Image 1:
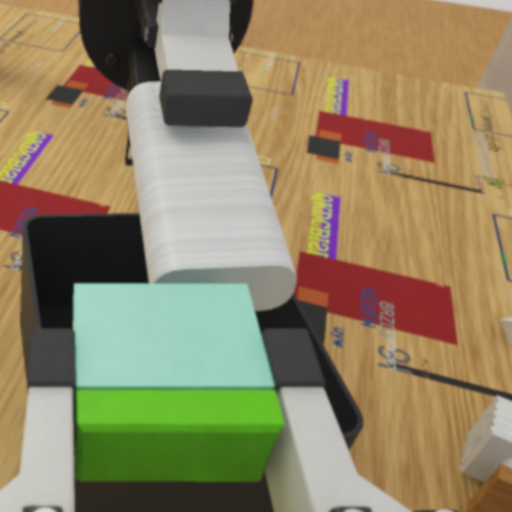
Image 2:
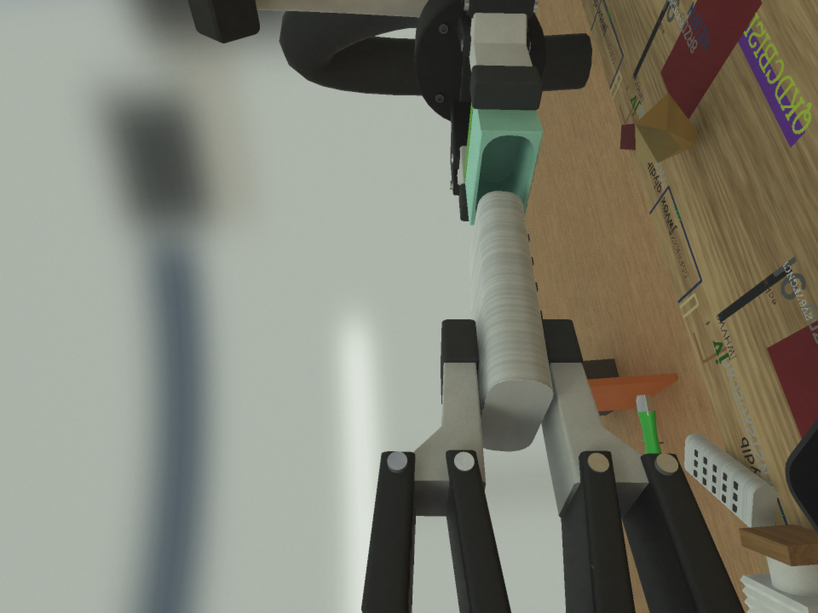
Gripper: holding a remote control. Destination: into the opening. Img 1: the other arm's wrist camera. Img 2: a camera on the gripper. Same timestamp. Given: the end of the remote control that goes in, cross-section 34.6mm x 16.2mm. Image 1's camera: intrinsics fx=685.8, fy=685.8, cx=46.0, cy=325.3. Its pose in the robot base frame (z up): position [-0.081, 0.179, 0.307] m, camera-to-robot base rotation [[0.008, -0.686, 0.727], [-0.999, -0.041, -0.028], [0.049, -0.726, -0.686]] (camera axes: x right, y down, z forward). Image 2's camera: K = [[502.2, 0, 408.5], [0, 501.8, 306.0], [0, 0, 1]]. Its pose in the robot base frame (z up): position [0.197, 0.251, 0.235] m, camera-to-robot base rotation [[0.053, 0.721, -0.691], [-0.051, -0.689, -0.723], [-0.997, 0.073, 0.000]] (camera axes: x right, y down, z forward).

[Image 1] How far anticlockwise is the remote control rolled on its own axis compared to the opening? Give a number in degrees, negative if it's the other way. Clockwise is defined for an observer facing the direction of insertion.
-2

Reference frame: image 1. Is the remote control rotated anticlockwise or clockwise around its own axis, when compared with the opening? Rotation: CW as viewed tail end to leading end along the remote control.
clockwise

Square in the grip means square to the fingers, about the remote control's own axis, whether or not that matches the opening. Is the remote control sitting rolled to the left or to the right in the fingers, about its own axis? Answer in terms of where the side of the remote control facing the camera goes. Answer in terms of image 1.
left

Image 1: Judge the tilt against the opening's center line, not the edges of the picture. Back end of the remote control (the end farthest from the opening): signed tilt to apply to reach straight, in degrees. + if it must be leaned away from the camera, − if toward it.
3°

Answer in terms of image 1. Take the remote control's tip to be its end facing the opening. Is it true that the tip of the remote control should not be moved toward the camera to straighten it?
No

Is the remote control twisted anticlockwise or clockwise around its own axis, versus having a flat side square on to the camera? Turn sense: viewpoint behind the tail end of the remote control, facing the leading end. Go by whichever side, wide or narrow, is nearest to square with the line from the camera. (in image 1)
anticlockwise
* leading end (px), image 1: [223, 290]
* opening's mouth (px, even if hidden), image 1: [155, 314]
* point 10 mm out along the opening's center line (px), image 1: [151, 284]
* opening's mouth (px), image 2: [503, 182]
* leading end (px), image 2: [494, 230]
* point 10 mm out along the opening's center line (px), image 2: [506, 198]
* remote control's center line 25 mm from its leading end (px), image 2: [498, 275]
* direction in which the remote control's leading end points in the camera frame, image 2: [0.07, -0.71, 0.70]
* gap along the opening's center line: 6 mm
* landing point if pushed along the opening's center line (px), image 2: [493, 220]
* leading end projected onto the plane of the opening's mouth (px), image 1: [227, 309]
